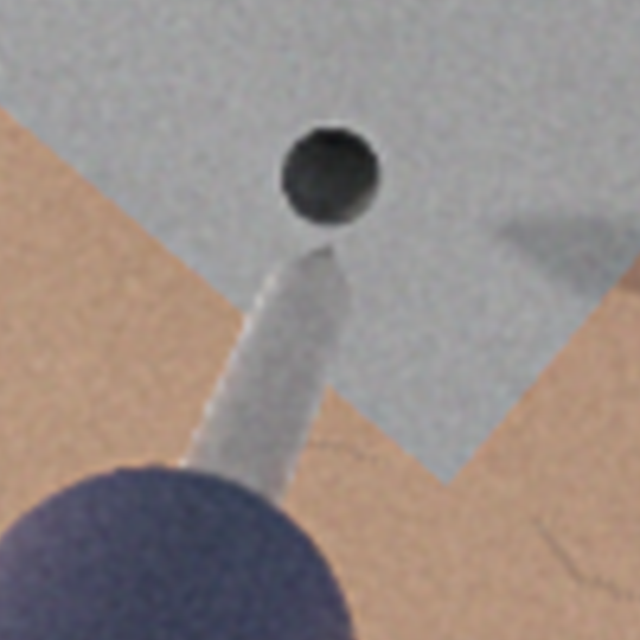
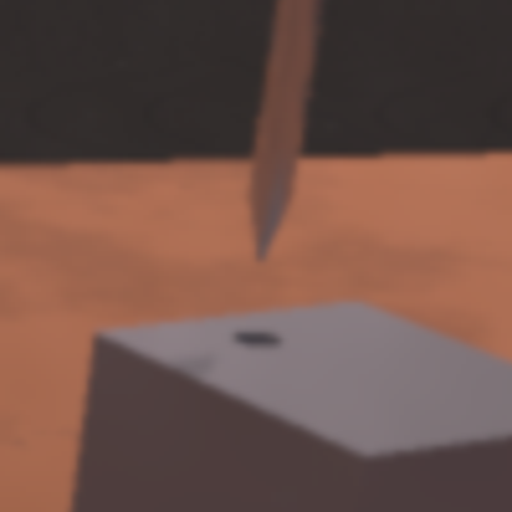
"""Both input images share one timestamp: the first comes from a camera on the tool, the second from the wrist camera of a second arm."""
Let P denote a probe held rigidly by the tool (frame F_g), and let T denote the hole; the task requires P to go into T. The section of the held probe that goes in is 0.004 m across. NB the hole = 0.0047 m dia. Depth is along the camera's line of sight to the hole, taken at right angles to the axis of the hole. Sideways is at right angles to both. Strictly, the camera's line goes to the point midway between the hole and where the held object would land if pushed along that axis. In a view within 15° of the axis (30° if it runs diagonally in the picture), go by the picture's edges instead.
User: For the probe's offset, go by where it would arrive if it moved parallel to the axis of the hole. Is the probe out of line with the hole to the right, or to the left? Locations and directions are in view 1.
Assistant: right
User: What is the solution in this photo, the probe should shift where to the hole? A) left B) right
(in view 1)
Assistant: A
